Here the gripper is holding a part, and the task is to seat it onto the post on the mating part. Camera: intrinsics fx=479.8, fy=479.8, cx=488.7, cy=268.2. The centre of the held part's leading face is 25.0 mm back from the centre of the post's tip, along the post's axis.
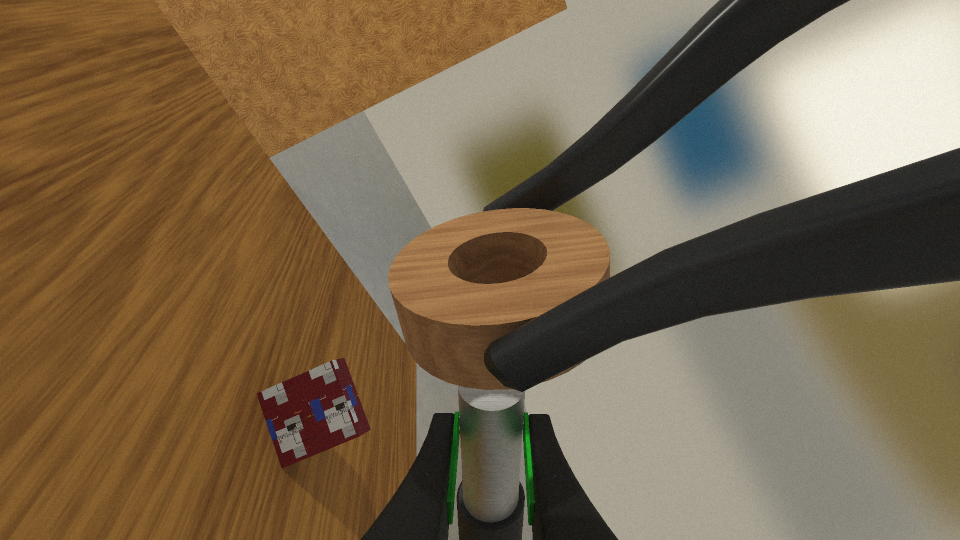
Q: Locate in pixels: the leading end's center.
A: (505, 315)

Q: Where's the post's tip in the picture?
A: (491, 383)

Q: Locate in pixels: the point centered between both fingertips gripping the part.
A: (490, 285)

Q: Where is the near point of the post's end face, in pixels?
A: (490, 410)

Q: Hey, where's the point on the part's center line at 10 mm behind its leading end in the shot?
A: (499, 270)

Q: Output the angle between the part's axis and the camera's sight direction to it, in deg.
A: 53°

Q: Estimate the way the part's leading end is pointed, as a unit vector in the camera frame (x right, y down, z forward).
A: [0.13, 0.84, 0.52]

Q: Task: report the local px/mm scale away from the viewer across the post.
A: 3.3

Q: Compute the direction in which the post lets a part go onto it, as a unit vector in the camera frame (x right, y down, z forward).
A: [0.00, 0.83, 0.55]

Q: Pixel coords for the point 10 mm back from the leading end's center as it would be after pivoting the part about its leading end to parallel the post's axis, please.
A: (506, 271)

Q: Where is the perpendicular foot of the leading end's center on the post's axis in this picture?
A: (492, 296)

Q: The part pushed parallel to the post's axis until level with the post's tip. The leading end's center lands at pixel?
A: (502, 404)

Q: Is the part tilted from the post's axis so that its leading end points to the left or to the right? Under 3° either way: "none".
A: Right

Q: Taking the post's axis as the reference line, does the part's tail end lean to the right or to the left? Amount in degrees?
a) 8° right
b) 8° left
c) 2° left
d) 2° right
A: b

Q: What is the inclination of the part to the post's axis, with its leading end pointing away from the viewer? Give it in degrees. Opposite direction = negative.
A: -2

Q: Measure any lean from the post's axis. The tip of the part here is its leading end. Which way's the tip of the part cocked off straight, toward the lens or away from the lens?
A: Toward

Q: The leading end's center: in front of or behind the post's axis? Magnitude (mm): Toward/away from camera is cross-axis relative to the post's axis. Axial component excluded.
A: In front, 6 mm

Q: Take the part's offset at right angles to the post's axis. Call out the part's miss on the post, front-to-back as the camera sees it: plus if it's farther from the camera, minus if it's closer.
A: -6 mm
